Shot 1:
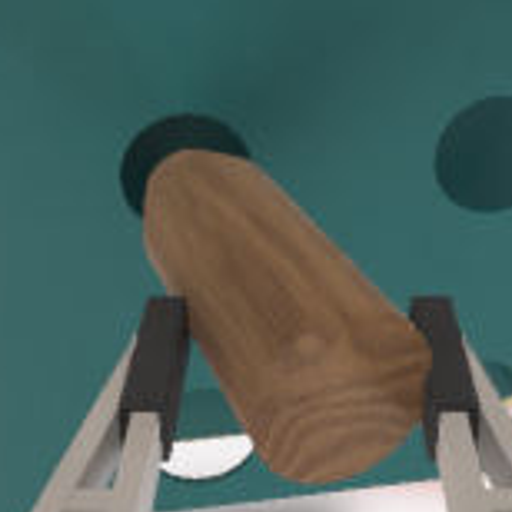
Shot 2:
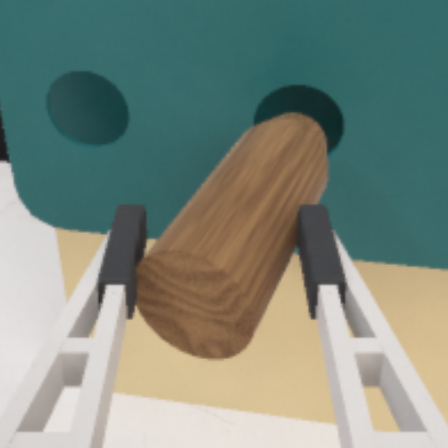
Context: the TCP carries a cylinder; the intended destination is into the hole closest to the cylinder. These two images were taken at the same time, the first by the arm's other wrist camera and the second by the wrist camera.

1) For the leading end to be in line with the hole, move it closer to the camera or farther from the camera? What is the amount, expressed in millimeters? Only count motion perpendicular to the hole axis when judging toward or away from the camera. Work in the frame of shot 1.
0 mm

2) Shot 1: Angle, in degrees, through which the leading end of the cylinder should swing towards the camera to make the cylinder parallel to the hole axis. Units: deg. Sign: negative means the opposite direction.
-1

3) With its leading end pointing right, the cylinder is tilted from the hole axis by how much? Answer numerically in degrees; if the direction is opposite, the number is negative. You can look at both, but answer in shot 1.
-13

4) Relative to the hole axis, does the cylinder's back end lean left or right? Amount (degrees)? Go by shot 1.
13° right
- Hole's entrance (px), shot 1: [187, 176]
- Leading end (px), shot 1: [189, 190]
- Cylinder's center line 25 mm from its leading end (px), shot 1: [227, 241]
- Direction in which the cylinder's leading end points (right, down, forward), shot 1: [-0.38, -0.37, 0.85]
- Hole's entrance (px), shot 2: [298, 126]
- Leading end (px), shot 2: [296, 140]
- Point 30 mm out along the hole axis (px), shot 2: [291, 177]
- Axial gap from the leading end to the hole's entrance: 8 mm
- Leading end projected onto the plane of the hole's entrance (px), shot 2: [298, 127]
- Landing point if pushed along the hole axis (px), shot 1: [187, 174]
